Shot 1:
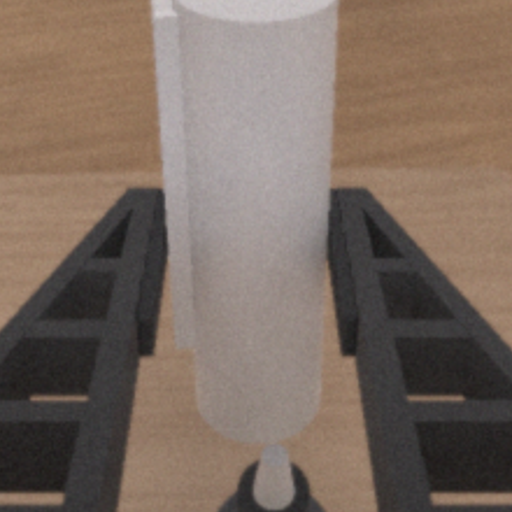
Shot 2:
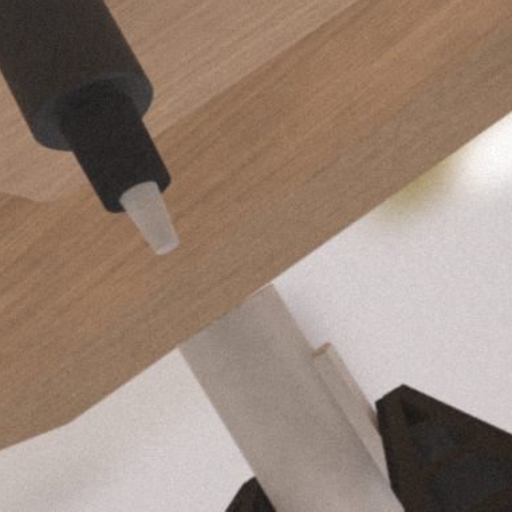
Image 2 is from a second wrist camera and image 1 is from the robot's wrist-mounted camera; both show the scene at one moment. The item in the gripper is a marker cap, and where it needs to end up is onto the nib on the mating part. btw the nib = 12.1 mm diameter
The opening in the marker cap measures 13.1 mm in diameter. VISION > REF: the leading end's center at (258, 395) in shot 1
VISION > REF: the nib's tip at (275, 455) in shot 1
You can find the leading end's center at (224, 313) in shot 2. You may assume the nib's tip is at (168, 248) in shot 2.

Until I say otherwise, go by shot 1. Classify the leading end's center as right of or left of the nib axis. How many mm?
2.5 mm left
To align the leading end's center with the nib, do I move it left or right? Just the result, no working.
right
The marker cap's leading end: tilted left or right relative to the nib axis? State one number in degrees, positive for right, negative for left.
+1
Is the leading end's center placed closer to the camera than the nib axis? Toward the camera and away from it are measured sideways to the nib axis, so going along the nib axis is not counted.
no
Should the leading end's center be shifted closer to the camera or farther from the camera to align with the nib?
closer
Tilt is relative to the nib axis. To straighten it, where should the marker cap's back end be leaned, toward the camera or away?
It should be leaned toward the camera.
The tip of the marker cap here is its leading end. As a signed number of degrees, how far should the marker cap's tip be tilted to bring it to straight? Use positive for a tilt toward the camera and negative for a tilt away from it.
-10°
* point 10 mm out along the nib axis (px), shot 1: (276, 415)
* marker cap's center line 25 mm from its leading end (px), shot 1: (257, 246)
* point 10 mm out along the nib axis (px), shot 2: (199, 306)
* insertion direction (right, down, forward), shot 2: [-0.51, -0.82, 0.26]
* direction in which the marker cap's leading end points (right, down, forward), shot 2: [-0.54, -0.84, 0.09]
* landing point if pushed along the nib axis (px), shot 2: (185, 240)
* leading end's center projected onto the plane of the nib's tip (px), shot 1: (257, 446)
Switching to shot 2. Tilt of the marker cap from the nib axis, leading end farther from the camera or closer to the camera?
closer
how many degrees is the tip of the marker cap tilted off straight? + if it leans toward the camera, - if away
+9°
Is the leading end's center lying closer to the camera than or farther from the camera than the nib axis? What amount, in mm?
0.6 mm farther
